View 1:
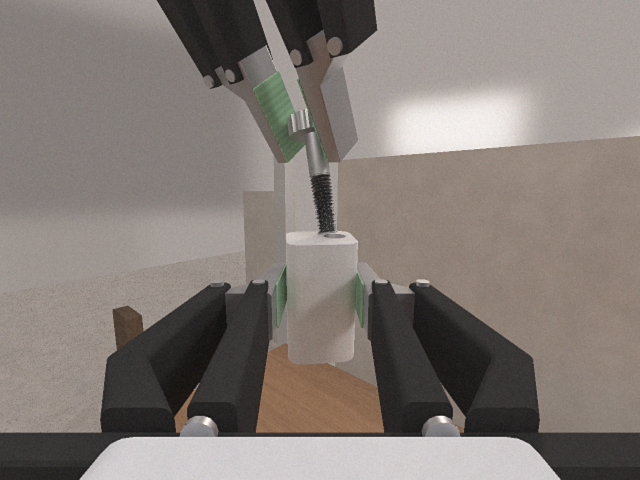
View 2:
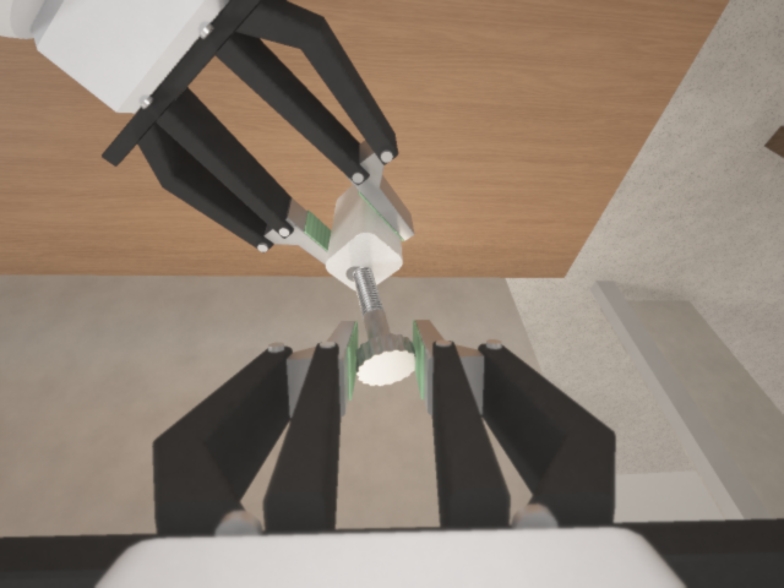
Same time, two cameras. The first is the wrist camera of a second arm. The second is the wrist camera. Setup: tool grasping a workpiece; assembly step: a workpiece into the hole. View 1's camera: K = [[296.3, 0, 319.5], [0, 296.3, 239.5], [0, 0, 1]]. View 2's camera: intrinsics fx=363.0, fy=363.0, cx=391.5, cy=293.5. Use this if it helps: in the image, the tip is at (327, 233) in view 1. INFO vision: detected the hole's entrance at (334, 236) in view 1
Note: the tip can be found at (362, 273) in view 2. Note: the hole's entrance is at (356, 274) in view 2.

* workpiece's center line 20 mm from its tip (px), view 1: (321, 190)
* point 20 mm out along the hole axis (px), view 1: (335, 192)
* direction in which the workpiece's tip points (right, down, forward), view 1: [0.13, 0.99, 0.06]
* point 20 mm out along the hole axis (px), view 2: (354, 304)
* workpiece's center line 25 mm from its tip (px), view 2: (373, 313)
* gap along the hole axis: 0.11 cm
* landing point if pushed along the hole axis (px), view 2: (362, 272)
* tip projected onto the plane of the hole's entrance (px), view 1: (327, 235)
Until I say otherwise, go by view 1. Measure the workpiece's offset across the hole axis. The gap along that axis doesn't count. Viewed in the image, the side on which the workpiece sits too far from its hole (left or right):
Left
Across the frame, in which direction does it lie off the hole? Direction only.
left
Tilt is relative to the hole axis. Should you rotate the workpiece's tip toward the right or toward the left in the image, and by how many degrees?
Toward the left, 8°
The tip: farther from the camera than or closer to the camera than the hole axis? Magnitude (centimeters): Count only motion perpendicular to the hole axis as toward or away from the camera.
0.06 cm farther
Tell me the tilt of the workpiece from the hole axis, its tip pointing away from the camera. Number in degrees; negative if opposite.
-10
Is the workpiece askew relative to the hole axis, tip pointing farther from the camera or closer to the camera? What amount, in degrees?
10 degrees closer
